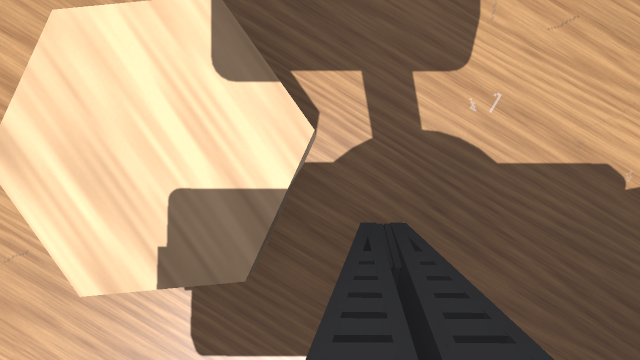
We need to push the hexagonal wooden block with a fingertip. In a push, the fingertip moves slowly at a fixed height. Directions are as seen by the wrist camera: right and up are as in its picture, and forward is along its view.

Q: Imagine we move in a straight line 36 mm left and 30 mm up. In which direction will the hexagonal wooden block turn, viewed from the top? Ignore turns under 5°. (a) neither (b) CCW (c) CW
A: b

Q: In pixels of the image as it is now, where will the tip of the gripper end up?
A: [256, 138]

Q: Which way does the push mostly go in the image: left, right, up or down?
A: left

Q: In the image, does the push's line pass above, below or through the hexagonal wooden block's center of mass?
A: Above it

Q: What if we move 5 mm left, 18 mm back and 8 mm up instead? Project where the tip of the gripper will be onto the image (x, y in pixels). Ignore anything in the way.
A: [374, 221]
